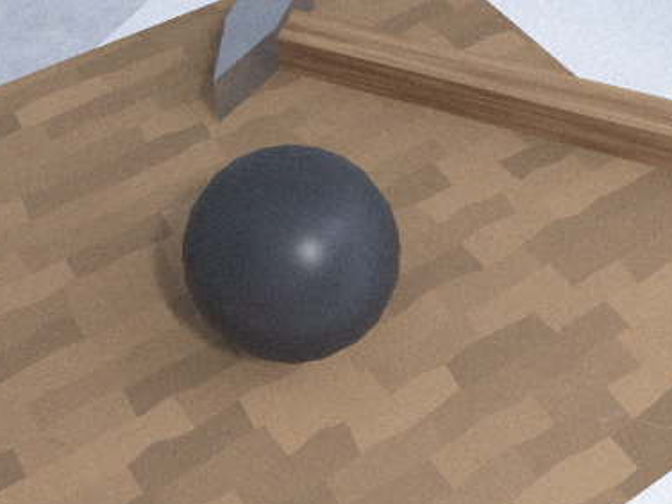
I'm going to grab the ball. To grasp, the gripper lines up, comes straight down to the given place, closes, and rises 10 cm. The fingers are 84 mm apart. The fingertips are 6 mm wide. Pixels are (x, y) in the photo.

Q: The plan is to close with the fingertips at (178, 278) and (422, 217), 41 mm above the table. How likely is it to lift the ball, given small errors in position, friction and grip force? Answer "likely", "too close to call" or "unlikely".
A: likely
